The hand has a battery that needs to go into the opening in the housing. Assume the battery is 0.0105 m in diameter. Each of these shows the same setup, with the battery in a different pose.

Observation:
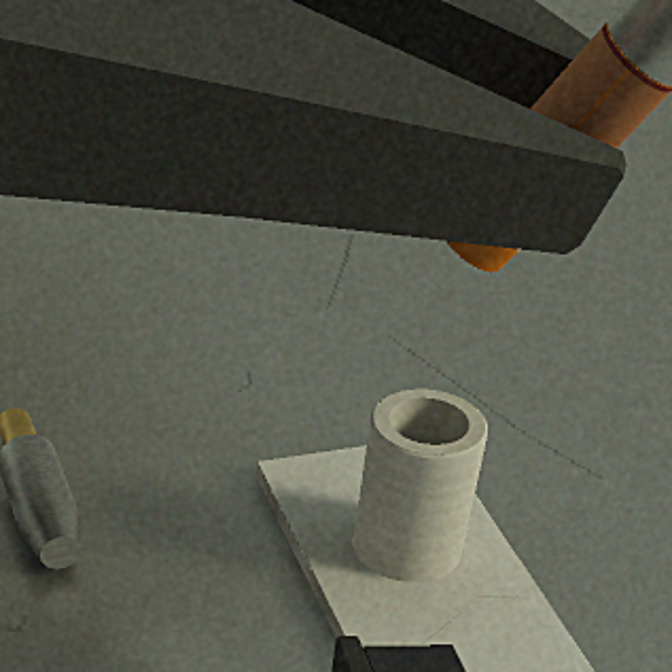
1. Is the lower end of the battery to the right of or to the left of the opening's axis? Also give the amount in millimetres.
Right, 1.0 mm

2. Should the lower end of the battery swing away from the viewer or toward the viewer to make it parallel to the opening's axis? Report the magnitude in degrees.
Toward, 2.9°
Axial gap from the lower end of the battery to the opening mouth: 25.4 mm

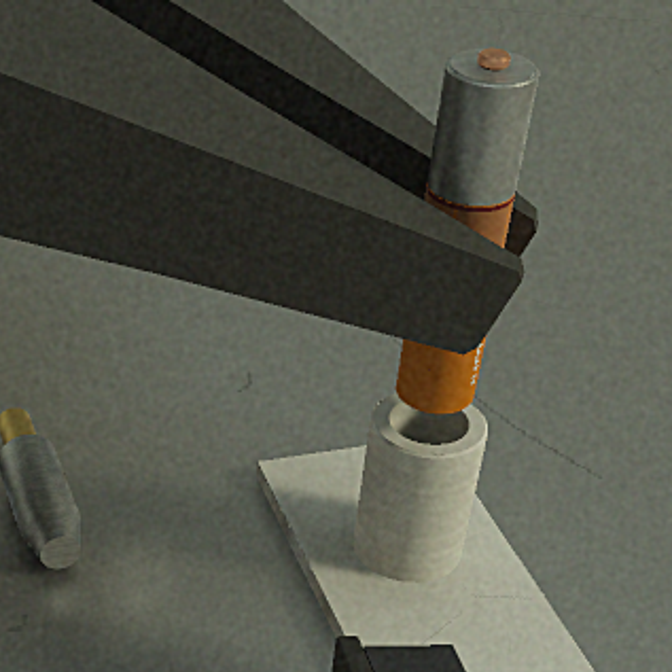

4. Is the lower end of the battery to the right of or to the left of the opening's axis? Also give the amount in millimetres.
0.0 mm

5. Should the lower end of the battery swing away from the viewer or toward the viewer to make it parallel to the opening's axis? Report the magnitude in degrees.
0.0°
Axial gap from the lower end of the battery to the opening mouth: 4.4 mm

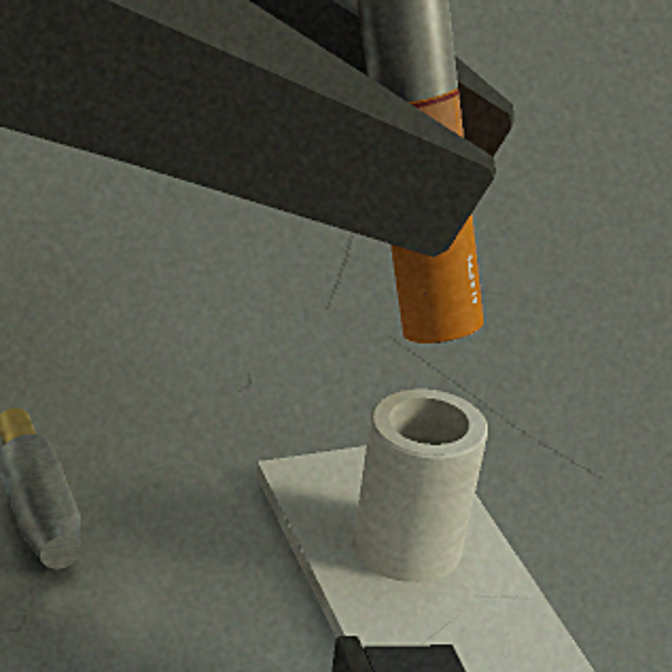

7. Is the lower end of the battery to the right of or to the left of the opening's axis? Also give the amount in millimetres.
Left, 0.2 mm

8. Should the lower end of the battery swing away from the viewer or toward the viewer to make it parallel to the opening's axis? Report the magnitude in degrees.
Away, 13.0°
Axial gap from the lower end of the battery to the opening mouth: 13.0 mm

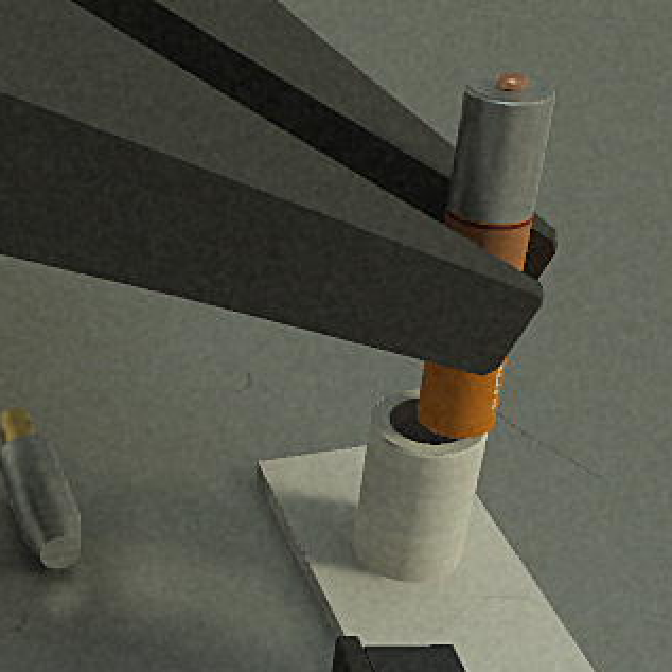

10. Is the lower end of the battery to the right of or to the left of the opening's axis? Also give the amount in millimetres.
Right, 3.4 mm

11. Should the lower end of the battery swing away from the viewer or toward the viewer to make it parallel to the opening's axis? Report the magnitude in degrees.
Away, 6.0°
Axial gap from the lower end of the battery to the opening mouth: 0.7 mm

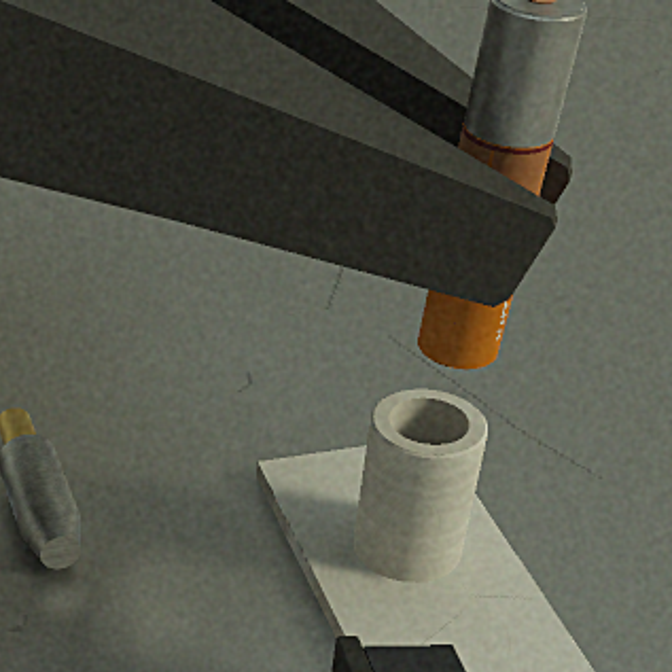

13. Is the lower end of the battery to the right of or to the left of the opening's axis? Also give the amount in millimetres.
Right, 1.9 mm

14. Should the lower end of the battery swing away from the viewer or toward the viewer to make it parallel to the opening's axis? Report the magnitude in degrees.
Away, 0.7°
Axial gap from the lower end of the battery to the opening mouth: 11.9 mm

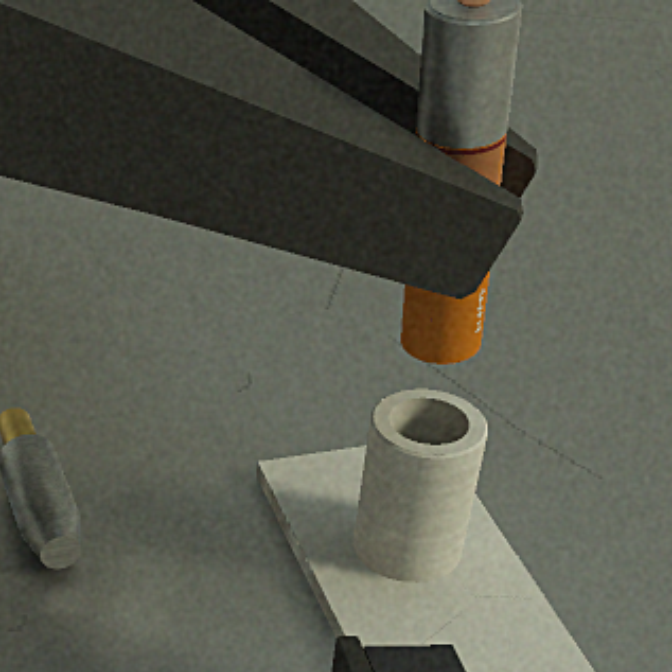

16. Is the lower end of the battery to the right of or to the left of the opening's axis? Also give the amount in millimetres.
Left, 0.3 mm

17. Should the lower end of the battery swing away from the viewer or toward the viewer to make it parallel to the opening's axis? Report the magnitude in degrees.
Toward, 2.5°
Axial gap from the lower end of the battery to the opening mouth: 11.2 mm

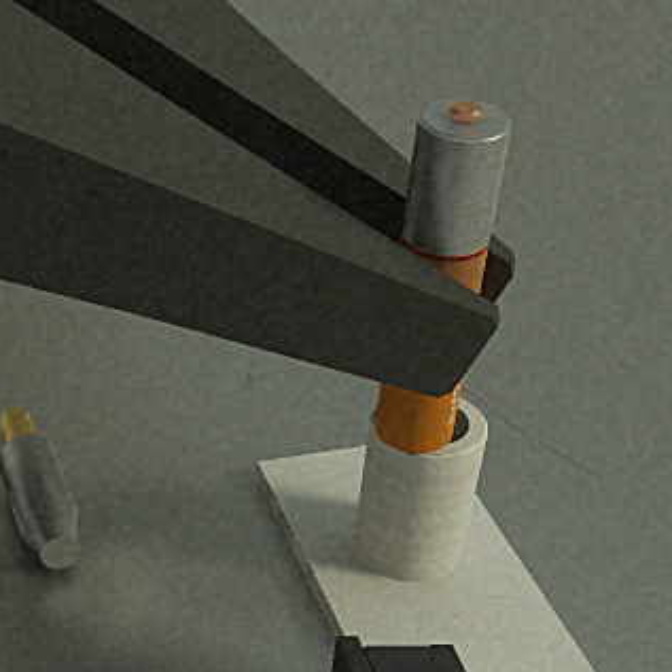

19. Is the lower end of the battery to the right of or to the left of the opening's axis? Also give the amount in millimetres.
Left, 1.9 mm

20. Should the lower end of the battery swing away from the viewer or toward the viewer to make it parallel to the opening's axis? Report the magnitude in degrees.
Toward, 2.0°
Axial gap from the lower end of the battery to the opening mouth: 0.3 mm

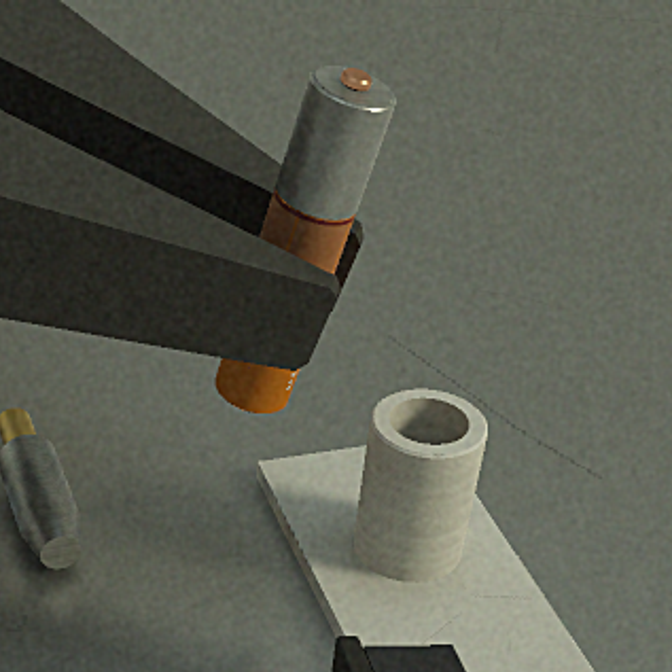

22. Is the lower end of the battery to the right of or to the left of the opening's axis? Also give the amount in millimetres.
Left, 24.8 mm
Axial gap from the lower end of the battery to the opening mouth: 1.9 mm
